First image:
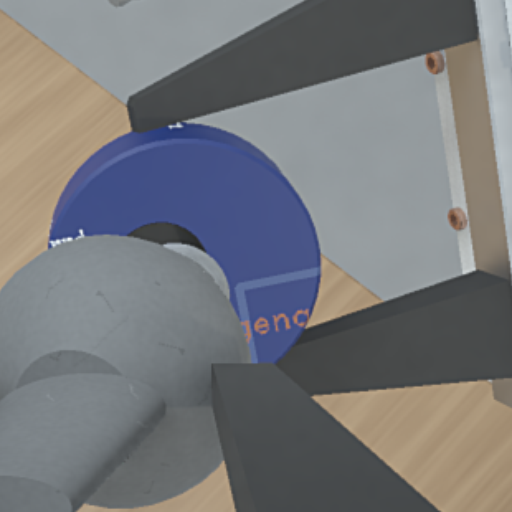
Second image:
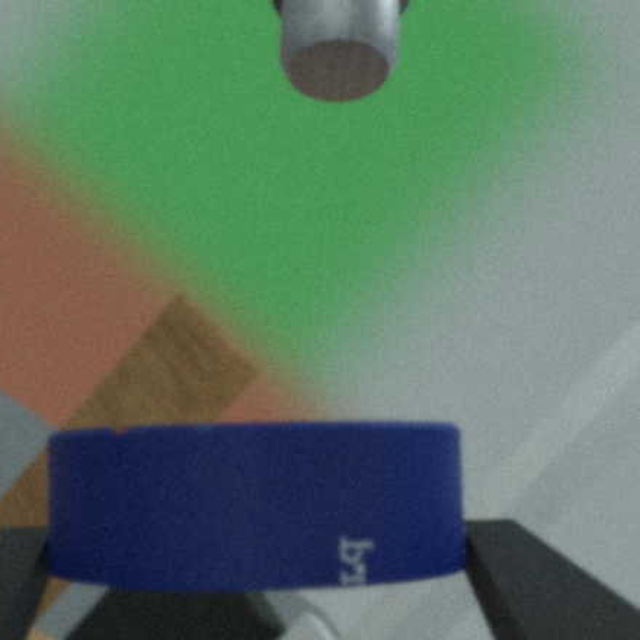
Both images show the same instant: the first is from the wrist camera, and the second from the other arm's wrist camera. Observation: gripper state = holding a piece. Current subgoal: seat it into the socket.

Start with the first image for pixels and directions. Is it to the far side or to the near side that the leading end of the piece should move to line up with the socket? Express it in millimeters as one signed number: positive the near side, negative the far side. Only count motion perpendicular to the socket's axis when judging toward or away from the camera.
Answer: -10

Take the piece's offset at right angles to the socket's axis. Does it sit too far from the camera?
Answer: No.

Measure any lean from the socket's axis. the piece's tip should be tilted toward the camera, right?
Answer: yes

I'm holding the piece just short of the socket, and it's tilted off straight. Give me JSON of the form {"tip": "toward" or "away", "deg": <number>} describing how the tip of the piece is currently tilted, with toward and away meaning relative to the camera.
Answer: {"tip": "away", "deg": 5}

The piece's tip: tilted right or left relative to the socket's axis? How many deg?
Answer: right, 17 deg

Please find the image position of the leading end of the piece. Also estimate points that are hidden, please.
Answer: (181, 290)

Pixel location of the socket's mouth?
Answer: (160, 268)

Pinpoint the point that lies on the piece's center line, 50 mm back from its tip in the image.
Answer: (66, 424)

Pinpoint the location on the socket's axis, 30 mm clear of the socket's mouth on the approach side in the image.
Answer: (171, 326)

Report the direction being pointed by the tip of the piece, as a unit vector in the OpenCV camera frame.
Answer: [0.38, -0.24, 0.89]

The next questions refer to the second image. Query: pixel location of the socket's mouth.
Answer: (265, 429)

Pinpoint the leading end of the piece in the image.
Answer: (337, 72)

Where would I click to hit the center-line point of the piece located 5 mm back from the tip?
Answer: (338, 37)

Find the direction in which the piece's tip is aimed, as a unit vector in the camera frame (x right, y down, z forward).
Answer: [-0.09, 0.94, -0.34]

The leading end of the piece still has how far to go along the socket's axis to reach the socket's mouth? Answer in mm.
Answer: 43 mm

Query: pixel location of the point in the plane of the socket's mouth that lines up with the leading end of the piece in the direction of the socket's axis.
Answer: (348, 427)

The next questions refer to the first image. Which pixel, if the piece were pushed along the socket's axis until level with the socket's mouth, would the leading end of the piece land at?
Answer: (162, 213)
